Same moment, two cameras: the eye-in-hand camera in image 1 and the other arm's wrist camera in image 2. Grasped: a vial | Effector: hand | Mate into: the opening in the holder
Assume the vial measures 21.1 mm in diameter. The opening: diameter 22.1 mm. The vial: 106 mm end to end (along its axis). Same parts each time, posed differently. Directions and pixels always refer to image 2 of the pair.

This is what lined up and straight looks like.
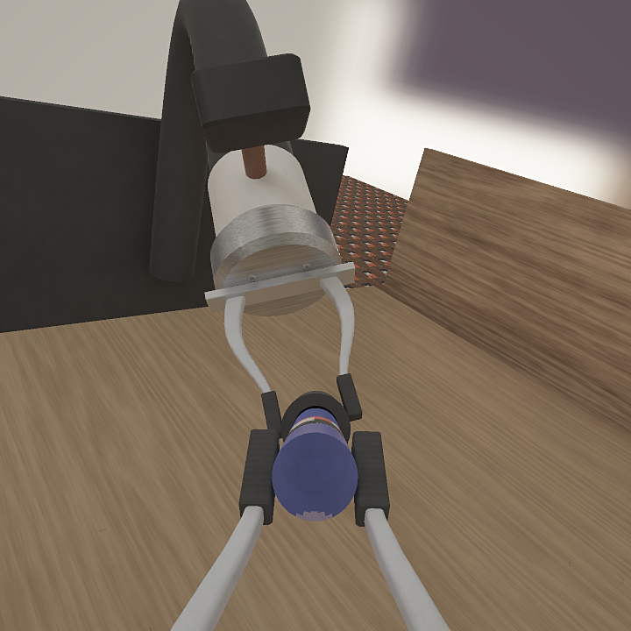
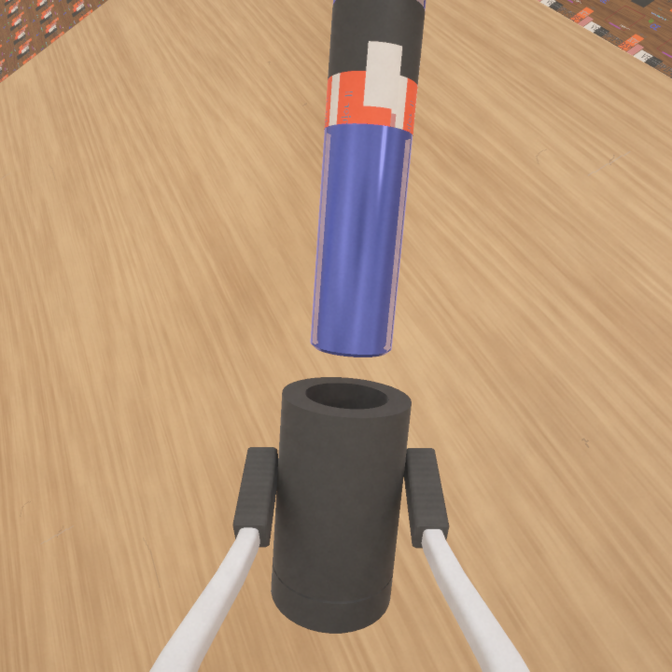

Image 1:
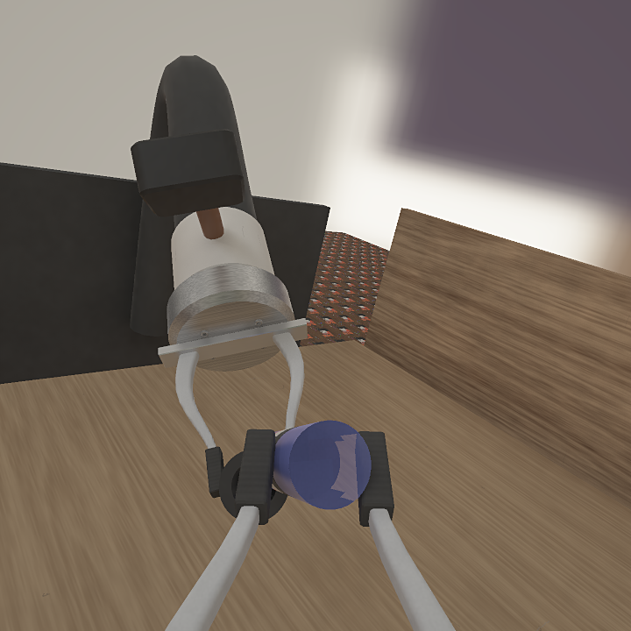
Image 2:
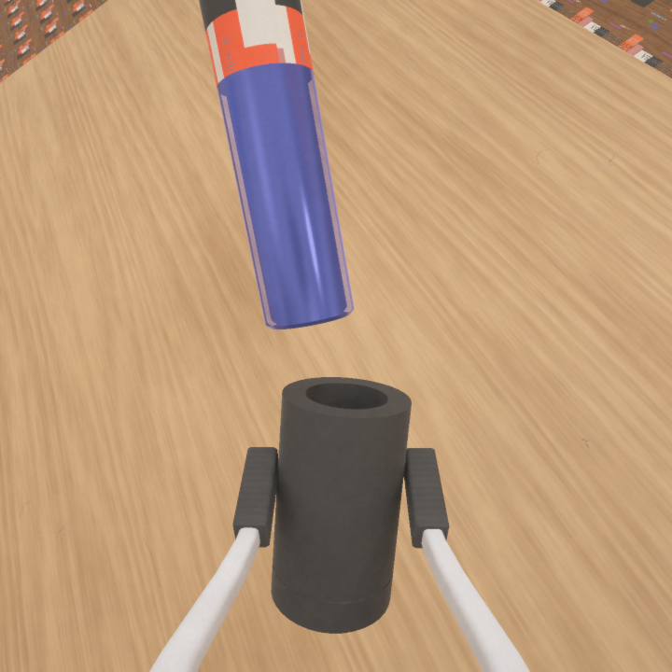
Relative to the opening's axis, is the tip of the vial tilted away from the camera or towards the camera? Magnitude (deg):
Towards, 2°
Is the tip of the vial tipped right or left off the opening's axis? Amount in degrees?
Right, 14°
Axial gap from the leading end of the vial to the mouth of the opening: 21.1 mm

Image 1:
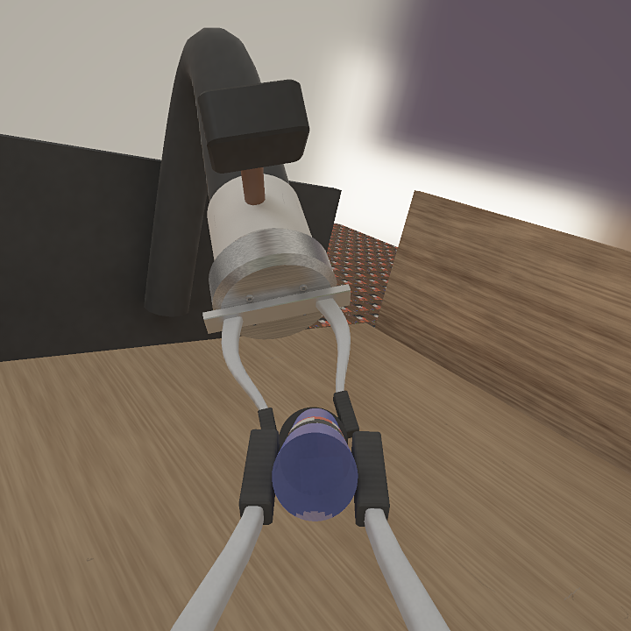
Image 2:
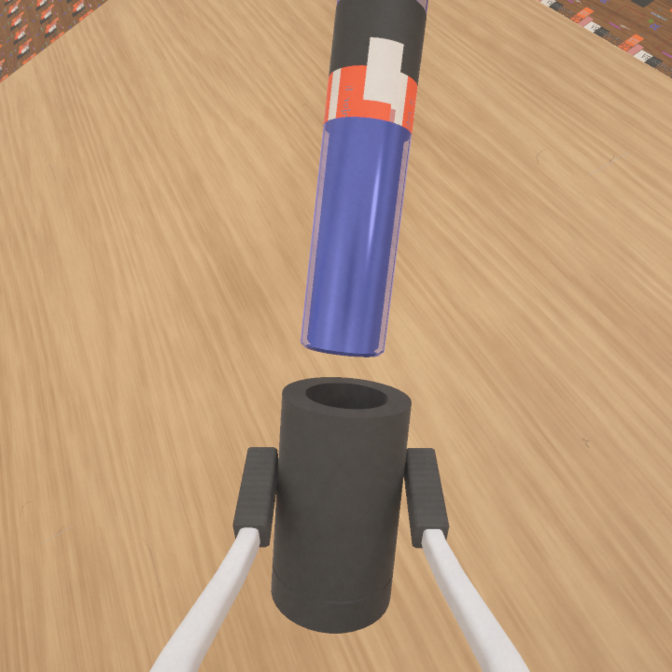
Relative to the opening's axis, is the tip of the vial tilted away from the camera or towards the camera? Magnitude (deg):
Towards, 5°
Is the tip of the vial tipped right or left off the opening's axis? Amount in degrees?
Left, 2°
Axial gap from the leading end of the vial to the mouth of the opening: 13.1 mm

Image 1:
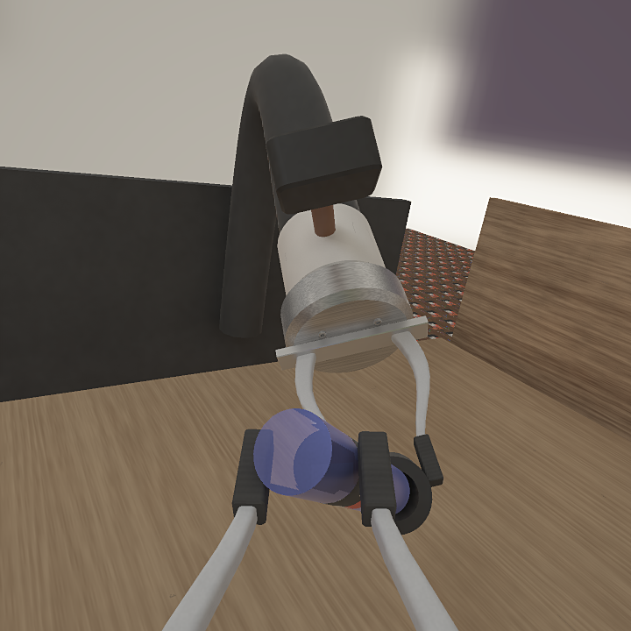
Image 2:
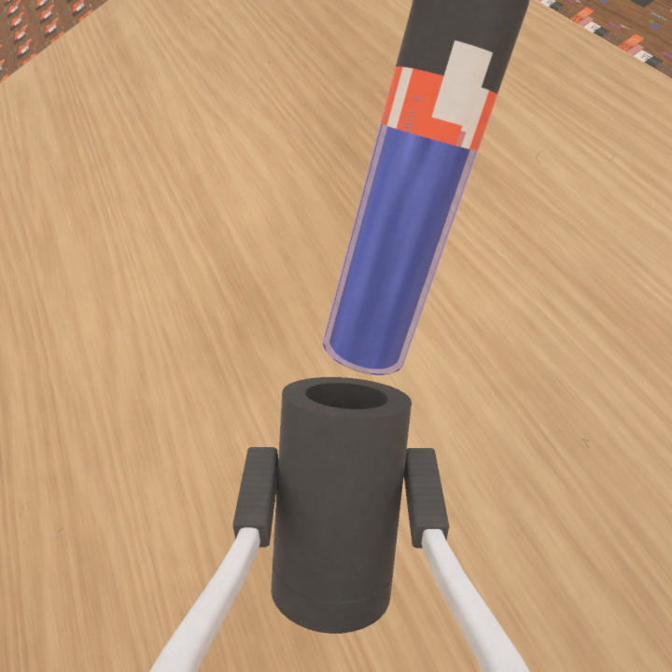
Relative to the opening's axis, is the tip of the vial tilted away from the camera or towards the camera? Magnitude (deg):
Away, 13°
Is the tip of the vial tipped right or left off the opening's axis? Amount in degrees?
Left, 11°
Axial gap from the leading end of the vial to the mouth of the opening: 12.1 mm

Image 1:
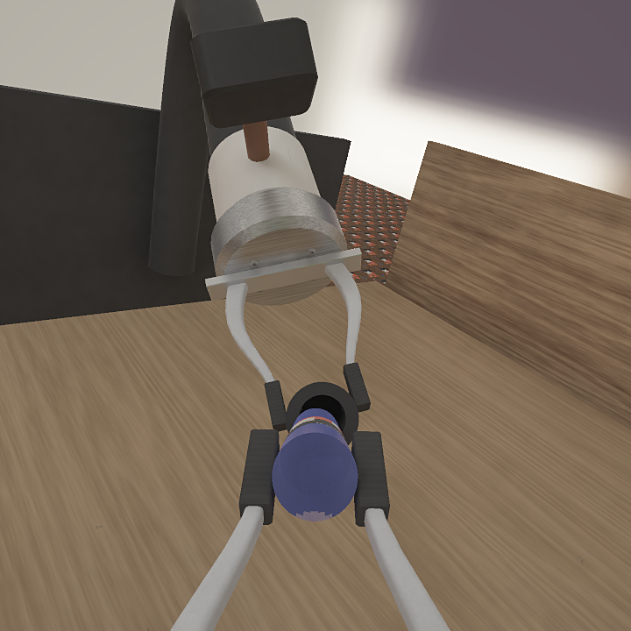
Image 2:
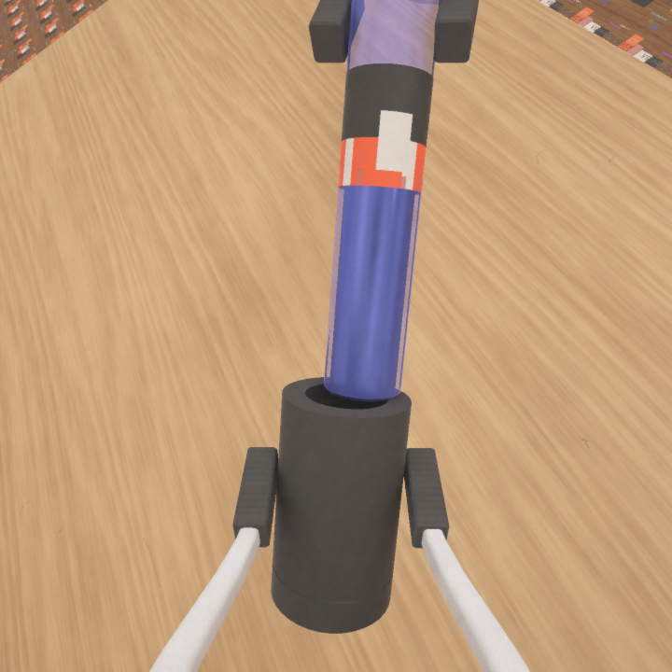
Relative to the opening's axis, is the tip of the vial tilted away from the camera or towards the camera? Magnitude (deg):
0°
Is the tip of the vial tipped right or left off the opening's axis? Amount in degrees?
0°
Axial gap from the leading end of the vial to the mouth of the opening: 0.2 mm

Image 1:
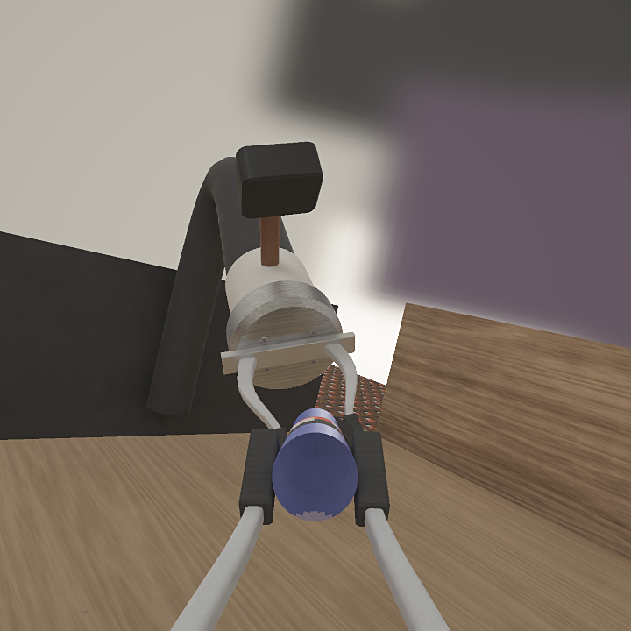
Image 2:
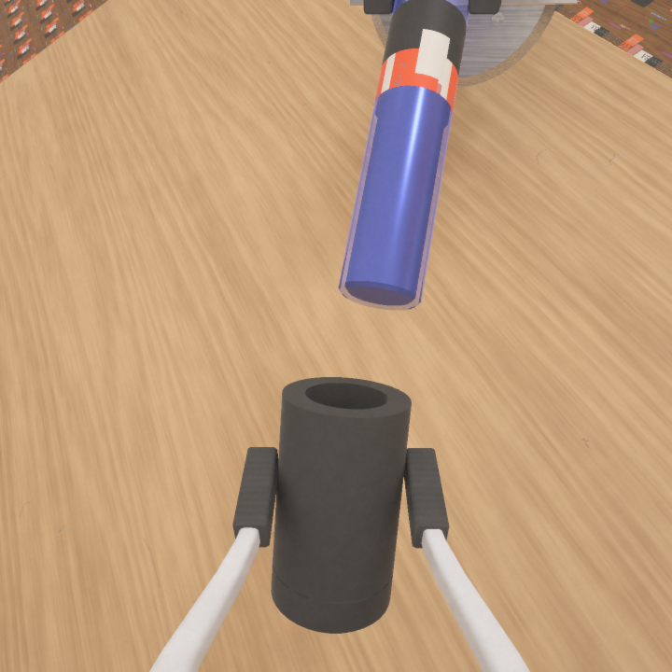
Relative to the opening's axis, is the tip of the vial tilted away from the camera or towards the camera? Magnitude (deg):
Towards, 22°
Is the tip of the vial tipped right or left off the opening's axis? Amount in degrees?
Left, 5°
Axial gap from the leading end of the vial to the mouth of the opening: 26.3 mm
